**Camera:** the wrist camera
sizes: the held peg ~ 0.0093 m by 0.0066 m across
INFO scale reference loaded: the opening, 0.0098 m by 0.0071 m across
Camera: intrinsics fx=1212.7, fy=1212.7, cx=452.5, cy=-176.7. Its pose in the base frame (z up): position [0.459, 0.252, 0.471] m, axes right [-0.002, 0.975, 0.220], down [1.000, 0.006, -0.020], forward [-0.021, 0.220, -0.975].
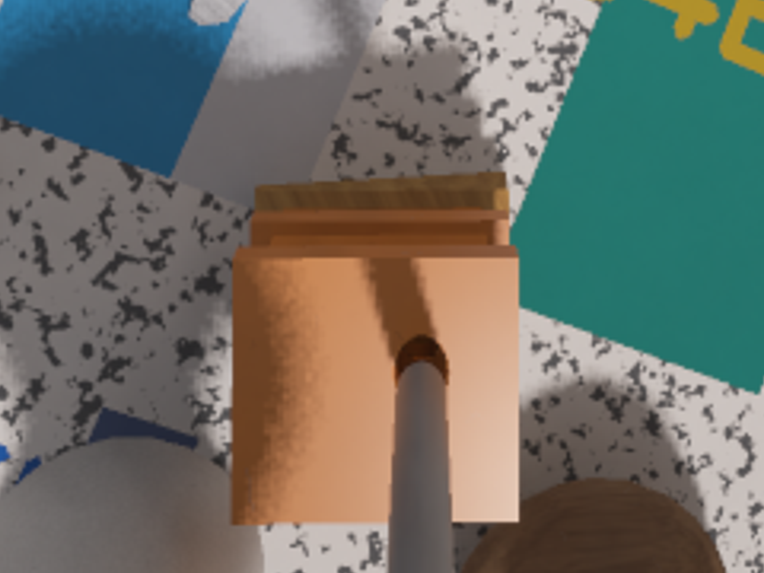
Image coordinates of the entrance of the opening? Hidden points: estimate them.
[421, 372]
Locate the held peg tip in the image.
[421, 398]
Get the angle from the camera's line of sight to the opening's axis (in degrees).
23°
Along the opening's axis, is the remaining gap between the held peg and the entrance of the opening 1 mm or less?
No
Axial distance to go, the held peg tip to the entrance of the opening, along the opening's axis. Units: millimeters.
7.6 mm
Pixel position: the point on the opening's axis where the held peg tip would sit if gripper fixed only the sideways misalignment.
[421, 398]
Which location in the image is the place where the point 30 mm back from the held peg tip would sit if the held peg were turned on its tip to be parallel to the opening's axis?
[421, 531]
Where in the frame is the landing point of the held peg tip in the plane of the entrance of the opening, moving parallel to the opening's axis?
[421, 372]
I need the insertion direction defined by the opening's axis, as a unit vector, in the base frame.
[0.00, 0.19, -0.98]
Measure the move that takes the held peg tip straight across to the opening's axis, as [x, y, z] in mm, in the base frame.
[0.0, 0.1, 0.0]
